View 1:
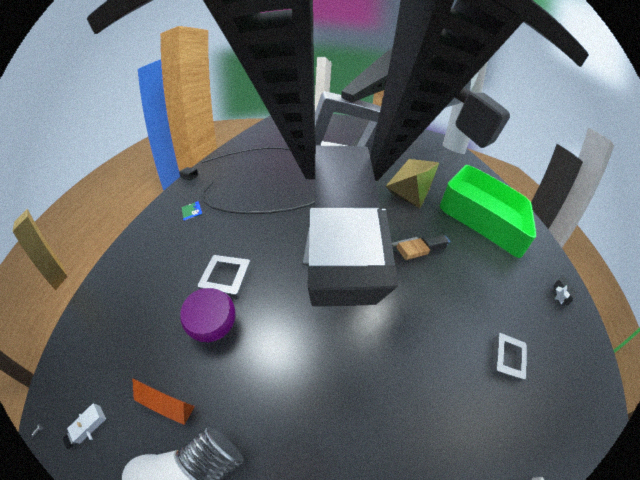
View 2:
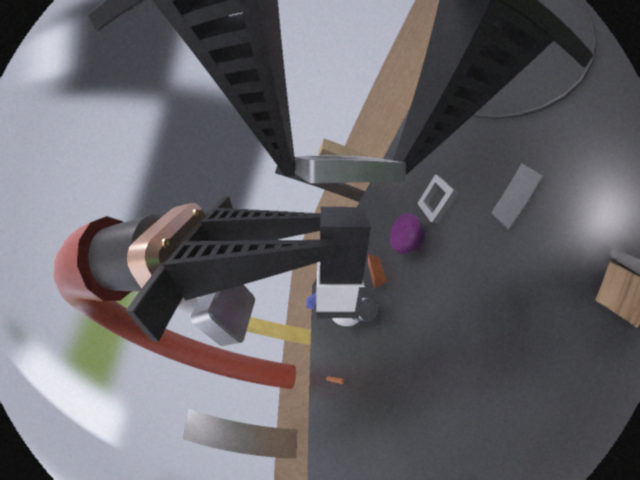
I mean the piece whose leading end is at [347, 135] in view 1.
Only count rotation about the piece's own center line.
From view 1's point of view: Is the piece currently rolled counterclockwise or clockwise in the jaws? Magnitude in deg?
Clockwise, 16.5°
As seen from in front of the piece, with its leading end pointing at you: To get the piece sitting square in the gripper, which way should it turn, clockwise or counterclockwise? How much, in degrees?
Counterclockwise, 16.5°
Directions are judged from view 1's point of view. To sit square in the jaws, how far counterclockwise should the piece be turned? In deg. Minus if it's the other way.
+16.5
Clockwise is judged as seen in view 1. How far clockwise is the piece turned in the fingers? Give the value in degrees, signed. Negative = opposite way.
+16.5
